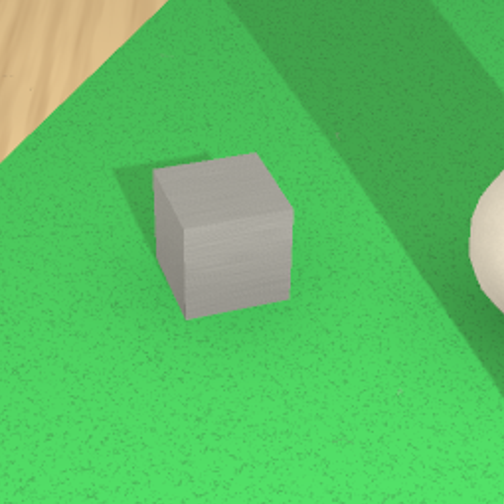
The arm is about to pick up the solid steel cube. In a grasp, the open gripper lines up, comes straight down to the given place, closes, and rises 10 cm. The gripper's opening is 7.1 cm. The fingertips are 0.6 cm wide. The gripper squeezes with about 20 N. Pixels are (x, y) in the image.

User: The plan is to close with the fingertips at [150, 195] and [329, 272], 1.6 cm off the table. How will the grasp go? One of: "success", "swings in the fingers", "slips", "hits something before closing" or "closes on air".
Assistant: success
